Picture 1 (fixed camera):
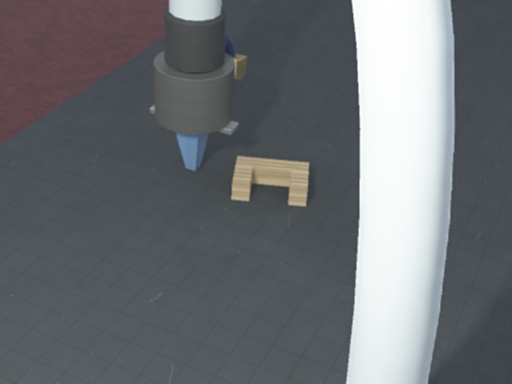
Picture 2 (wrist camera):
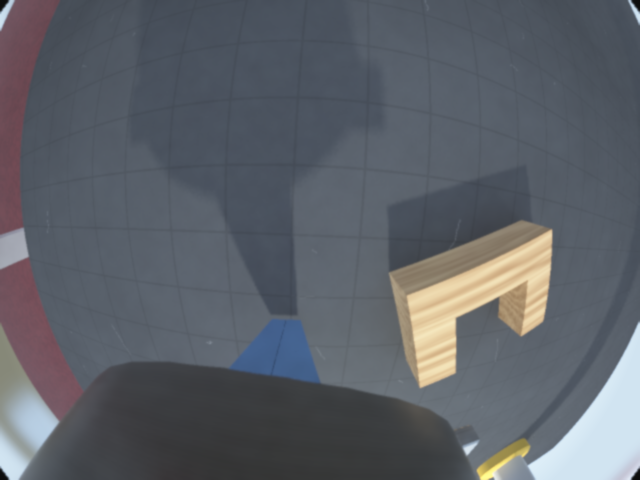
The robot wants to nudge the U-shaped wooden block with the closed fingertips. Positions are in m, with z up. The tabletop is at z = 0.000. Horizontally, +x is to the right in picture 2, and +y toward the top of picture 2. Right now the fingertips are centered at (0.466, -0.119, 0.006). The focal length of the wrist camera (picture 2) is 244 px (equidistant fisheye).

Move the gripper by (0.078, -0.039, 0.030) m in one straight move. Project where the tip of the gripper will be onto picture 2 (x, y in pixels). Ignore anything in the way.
(456, 413)

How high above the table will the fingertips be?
0.036 m

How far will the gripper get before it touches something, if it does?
All the way
